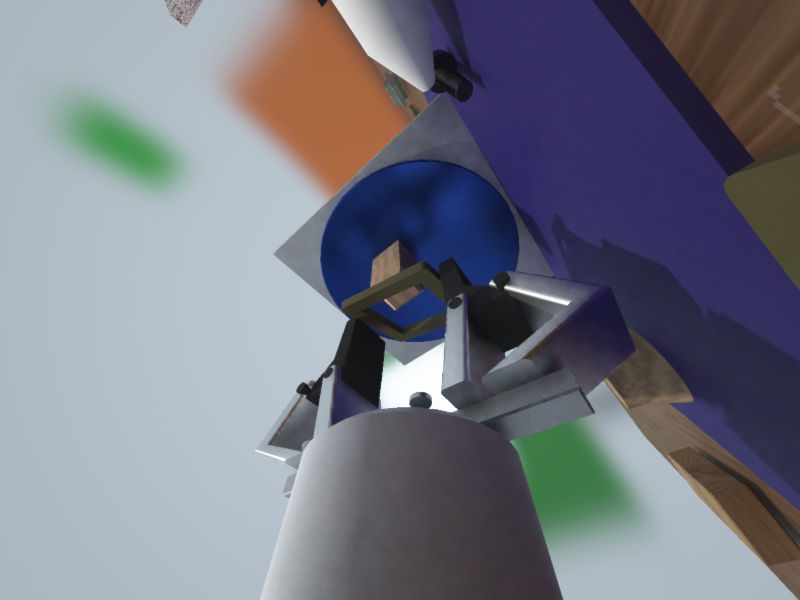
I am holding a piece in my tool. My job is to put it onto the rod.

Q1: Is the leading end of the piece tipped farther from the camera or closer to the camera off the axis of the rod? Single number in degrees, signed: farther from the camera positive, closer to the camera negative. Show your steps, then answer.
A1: If it were straight, the piece would be seen about 34° from end-on
It's seen about 58° from end-on
Its rear end leans 58 - 34 = 24° farther from the camera, so its leading end points closer to the camera
=> -24

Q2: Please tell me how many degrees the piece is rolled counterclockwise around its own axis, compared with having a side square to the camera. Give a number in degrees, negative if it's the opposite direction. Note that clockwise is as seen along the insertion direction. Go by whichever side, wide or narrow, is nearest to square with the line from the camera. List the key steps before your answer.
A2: Across its leading end, its midline runs from (373, 320) to (453, 286)
Square to the camera, that would run from (361, 308) to (458, 301)
So it's rolled about 33° counterclockwise
=> 33

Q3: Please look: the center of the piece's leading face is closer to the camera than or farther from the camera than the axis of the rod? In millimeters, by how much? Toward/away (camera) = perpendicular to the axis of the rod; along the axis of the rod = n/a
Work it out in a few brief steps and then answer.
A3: Leading end at (410, 304), rod at (397, 290)
Gap along the axis ≈ 22.0 mm
Pushed straight on, it lands at (407, 281)
Its miss has a component of 8.4 px closer to the camera
Scale that way ≈ 1.62 px/mm
Offset = 8.4 / 1.62 = 5.2 mm
=> 5.2 mm closer

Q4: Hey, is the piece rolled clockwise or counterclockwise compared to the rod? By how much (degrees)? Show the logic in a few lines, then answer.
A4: Across its leading end, its midline runs from (373, 320) to (453, 286)
Matched to the rod, that would run from (374, 321) to (452, 285)
So it's rolled about 2° clockwise
=> 2° clockwise

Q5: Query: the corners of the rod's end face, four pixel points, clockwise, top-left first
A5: (375, 289), (399, 270), (419, 291), (395, 308)

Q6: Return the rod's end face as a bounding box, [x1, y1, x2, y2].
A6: [375, 270, 419, 308]

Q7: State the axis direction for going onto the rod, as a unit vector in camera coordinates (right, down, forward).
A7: [-0.03, -0.55, 0.84]

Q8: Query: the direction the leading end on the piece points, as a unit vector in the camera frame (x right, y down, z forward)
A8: [-0.05, -0.83, 0.55]

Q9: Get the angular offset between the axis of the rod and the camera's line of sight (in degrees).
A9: 31
